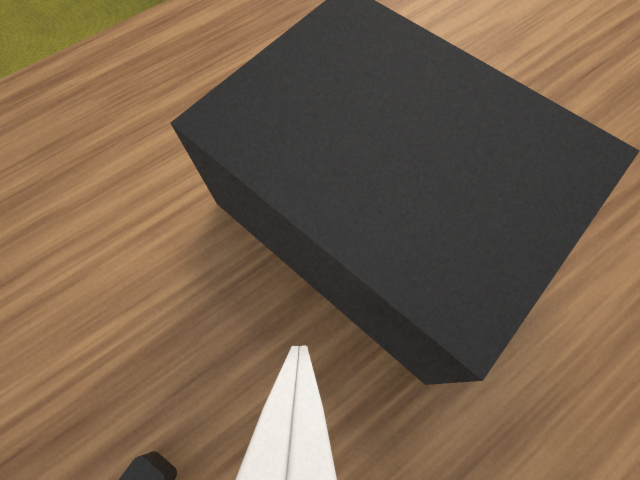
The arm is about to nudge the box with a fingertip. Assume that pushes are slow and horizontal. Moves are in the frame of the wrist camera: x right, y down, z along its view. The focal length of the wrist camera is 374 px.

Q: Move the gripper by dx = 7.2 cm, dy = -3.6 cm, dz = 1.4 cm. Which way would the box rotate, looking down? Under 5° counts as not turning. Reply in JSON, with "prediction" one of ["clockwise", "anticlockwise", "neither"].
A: {"prediction": "anticlockwise"}
